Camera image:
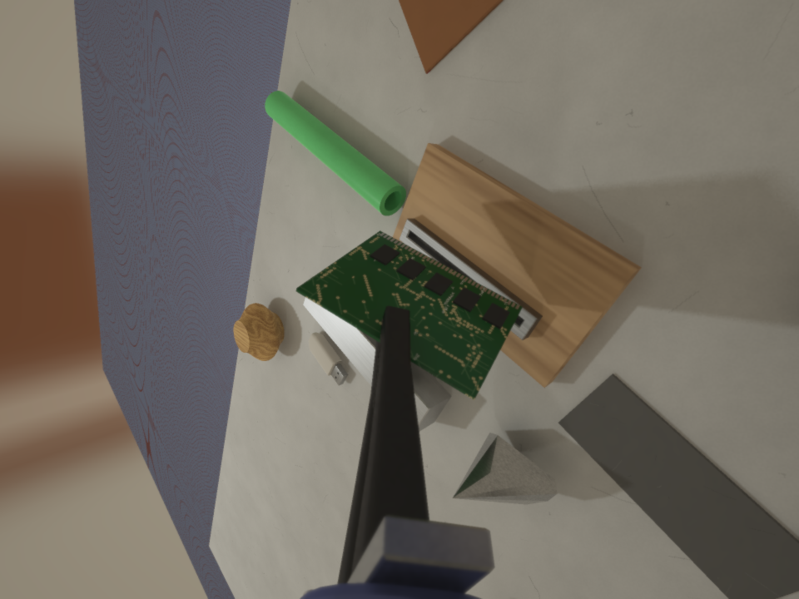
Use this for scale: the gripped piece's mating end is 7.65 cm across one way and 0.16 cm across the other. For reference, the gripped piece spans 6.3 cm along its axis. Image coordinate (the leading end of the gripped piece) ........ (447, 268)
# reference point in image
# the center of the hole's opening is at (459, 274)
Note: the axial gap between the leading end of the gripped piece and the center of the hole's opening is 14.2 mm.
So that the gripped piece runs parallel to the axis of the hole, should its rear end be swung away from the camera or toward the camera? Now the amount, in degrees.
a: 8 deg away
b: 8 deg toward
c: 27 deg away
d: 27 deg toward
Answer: a

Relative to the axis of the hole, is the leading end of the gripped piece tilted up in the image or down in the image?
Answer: up

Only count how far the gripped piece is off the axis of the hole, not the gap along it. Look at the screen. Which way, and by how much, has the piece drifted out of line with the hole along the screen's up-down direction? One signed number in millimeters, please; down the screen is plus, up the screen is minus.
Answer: -4 mm

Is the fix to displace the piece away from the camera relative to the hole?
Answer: Yes

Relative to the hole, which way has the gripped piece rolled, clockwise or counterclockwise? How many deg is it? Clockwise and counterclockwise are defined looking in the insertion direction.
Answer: 0 deg

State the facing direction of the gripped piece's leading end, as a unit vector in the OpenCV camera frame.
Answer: [0.47, -0.47, 0.74]

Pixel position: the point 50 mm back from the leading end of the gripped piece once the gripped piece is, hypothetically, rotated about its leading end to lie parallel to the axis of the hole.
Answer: (369, 284)

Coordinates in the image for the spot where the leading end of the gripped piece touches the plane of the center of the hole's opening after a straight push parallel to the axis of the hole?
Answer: (465, 264)
